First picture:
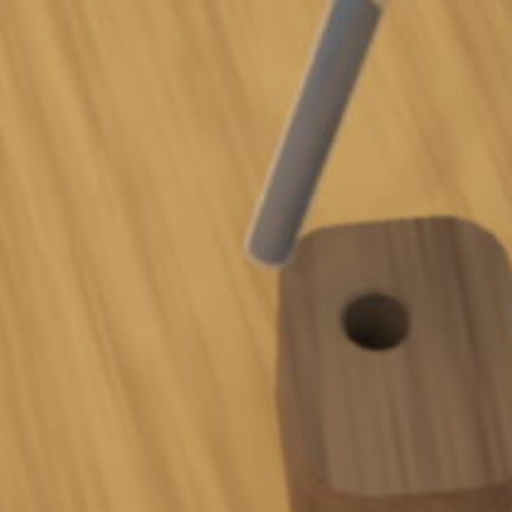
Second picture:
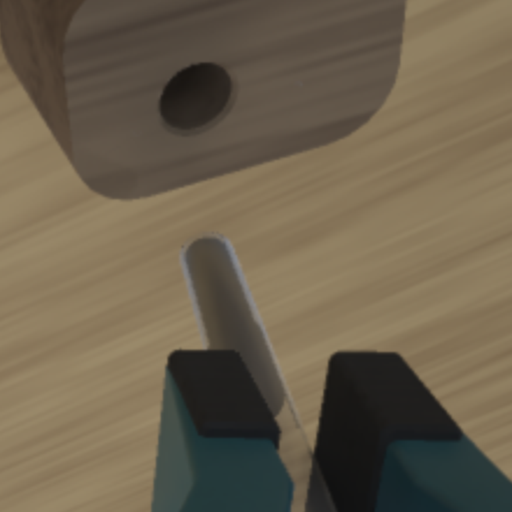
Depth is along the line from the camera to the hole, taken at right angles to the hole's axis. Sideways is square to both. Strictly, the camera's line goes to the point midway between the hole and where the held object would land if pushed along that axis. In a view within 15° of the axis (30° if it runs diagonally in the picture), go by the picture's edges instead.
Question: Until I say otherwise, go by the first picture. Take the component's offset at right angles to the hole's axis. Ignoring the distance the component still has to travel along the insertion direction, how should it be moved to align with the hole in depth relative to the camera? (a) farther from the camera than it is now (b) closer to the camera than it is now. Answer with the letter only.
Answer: b
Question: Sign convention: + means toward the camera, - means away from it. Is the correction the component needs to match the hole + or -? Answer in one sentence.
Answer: The correction is +.
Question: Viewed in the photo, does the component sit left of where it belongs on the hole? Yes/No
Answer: Yes
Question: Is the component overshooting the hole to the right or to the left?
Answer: left
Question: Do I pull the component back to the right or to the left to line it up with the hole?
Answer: right
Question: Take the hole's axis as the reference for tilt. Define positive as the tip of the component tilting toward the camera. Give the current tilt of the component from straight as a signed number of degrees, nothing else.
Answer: 20
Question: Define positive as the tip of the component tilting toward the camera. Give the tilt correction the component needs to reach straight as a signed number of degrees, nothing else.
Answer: -20
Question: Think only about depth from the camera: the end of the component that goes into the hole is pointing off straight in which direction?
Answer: Toward the camera
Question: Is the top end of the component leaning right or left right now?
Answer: Right
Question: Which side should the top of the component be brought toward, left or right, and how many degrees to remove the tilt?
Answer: Left, 15°
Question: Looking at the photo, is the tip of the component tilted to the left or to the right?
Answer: To the left.
